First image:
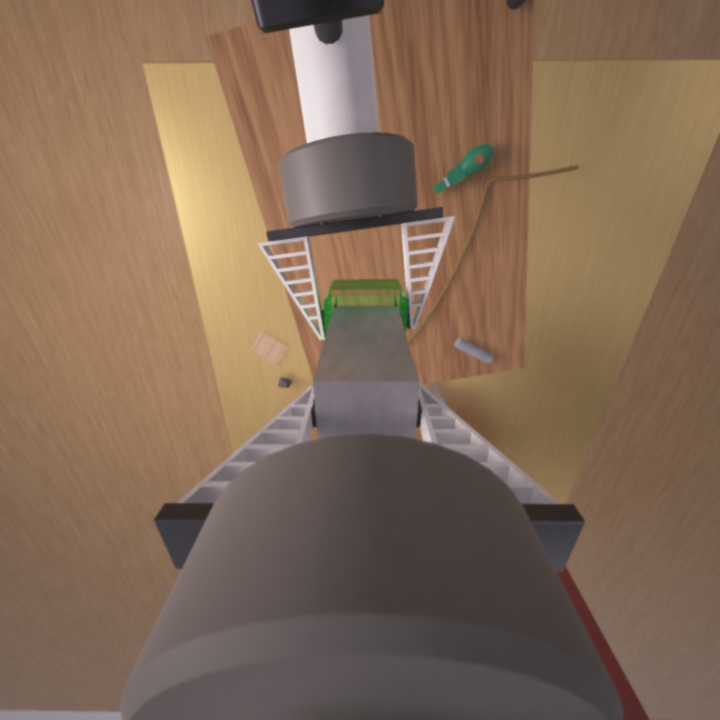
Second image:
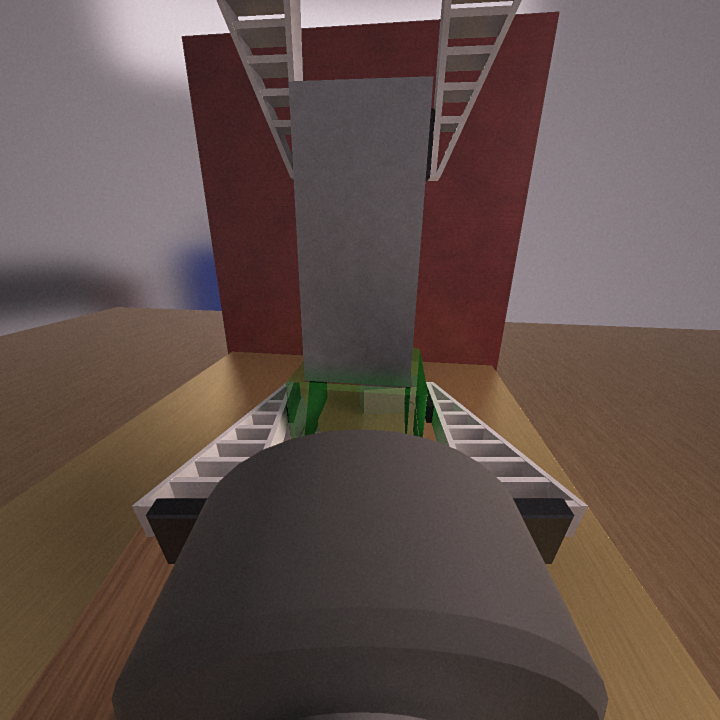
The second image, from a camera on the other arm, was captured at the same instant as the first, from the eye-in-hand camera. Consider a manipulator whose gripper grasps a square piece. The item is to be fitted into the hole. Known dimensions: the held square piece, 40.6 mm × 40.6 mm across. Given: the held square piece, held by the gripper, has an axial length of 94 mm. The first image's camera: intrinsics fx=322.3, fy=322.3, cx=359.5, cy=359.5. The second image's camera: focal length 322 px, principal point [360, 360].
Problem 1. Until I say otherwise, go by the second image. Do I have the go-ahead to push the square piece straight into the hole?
Yes. It's lined up and straight, so guide it straight in.
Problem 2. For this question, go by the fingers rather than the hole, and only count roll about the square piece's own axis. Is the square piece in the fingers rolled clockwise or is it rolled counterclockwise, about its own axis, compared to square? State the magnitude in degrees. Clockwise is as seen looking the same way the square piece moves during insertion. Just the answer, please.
0.0 deg
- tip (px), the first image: [365, 335]
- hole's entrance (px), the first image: [365, 335]
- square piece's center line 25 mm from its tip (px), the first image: [365, 352]
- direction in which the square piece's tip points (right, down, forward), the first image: [0.01, -0.45, 0.89]
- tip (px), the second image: [362, 364]
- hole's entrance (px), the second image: [362, 364]
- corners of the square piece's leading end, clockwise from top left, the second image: [326, 347], [407, 351], [409, 386], [304, 380]
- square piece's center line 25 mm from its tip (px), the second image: [362, 308]
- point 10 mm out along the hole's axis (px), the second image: [362, 342]
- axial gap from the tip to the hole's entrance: 0 mm
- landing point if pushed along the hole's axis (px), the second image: [362, 364]
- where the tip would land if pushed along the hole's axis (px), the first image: [365, 335]
